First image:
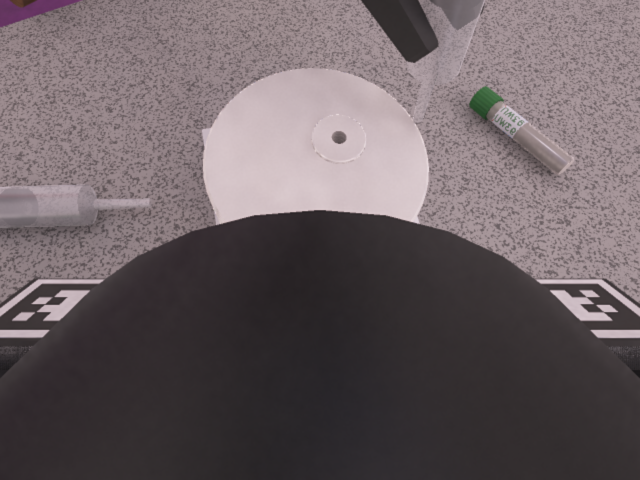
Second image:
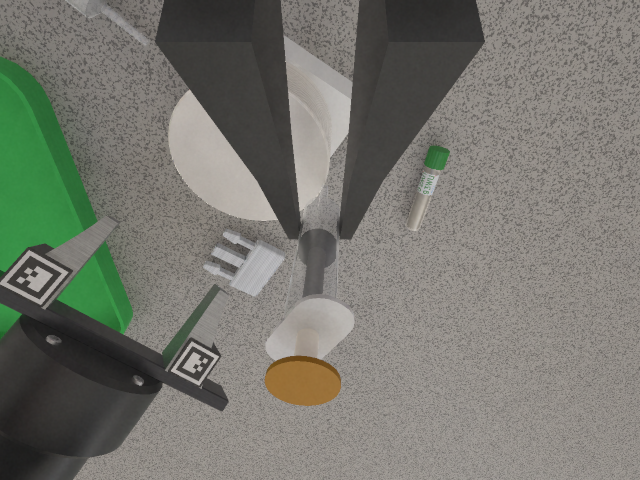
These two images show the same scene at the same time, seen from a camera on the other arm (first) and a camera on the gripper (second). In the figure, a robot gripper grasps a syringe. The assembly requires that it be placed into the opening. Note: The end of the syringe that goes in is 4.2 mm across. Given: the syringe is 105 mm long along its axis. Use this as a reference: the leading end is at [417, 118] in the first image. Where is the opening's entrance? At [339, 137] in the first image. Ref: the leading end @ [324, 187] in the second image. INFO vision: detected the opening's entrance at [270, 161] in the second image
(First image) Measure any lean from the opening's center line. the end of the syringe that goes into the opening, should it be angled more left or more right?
left
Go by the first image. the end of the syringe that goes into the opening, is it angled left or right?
right
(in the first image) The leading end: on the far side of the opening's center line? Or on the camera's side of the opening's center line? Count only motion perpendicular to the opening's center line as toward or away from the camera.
far side
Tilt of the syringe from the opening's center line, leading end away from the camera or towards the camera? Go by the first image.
towards
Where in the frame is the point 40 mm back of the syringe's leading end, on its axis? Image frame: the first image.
[447, 14]
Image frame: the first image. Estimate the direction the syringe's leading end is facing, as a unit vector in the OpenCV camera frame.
[0.02, 0.41, 0.91]
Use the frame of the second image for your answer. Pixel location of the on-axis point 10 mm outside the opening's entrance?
[266, 172]
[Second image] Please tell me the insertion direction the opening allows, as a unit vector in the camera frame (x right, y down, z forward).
[0.07, -0.67, 0.74]
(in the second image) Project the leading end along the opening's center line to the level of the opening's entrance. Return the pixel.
[324, 187]
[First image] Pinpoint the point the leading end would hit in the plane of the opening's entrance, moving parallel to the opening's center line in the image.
[417, 119]
